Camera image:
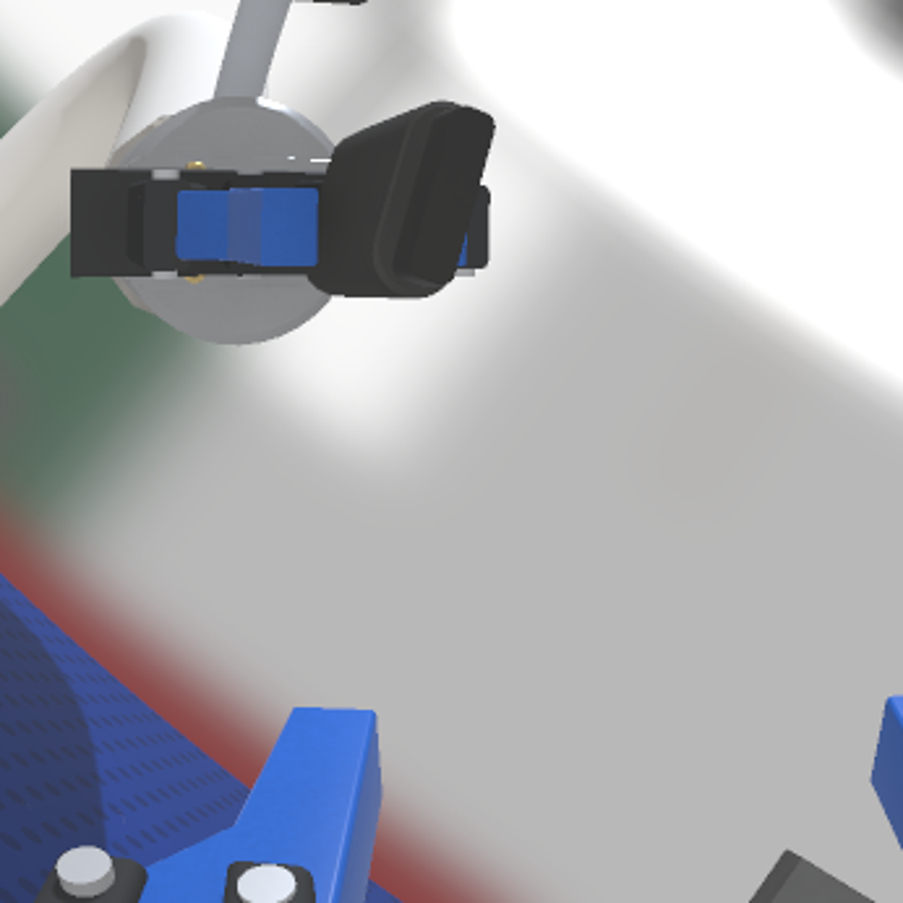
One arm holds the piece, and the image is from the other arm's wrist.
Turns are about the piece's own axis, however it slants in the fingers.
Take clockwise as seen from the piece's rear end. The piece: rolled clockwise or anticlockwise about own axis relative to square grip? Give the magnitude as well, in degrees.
17° anticlockwise
